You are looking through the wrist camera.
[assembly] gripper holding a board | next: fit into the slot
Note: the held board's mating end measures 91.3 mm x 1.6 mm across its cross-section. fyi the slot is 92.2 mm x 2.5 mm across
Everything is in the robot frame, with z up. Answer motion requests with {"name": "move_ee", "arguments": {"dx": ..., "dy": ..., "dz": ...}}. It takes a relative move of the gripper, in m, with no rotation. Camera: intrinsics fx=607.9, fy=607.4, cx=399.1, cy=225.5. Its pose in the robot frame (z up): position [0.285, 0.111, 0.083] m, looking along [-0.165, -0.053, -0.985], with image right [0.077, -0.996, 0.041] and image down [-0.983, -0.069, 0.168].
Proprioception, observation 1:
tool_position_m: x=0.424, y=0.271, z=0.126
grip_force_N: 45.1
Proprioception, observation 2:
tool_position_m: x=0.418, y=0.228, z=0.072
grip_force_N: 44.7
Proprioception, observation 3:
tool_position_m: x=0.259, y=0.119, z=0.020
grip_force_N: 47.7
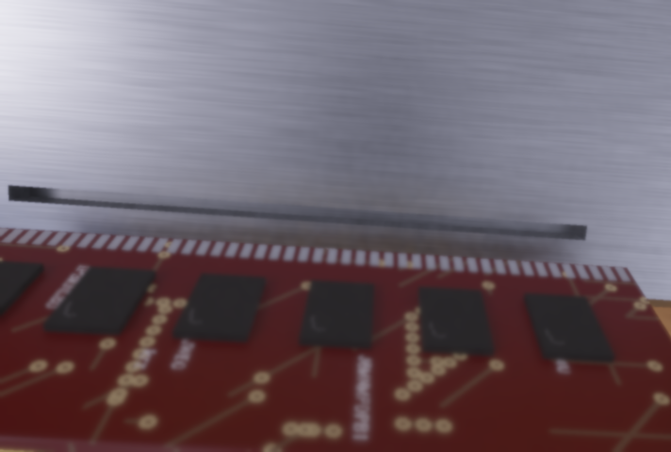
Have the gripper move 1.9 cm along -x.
{"name": "move_ee", "arguments": {"dx": -0.019, "dy": 0.000, "dz": 0.000}}
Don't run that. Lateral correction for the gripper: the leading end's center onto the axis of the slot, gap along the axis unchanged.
{"name": "move_ee", "arguments": {"dx": 0.004, "dy": 0.003, "dz": 0.000}}
